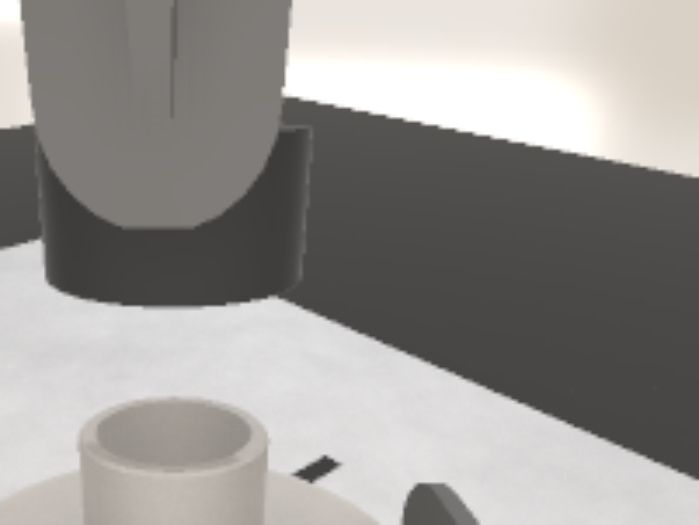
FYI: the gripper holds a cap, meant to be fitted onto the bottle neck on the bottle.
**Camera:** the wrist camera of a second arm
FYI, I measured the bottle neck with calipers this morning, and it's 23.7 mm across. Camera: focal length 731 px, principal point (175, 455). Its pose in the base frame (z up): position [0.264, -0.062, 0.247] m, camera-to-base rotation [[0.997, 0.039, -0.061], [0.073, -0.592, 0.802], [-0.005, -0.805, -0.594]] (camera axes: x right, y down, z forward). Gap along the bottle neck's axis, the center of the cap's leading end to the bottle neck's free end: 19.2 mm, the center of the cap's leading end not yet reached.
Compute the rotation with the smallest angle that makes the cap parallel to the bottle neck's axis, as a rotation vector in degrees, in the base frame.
[0, 0, 0]

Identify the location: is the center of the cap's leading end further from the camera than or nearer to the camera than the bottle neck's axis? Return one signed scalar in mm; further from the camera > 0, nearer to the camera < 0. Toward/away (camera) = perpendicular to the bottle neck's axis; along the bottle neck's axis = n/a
0.0

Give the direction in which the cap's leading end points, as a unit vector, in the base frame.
[0.01, -0.18, -0.98]

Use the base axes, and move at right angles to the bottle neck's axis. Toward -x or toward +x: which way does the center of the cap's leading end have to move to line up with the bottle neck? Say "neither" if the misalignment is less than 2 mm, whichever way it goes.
neither
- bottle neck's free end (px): (173, 430)
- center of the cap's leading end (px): (173, 275)
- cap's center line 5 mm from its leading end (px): (173, 230)
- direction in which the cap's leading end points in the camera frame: [0.00, 0.90, 0.44]
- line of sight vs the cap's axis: 78°
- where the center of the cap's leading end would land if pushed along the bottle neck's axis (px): (173, 430)
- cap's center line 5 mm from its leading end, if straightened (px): (173, 230)
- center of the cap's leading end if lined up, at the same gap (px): (173, 275)
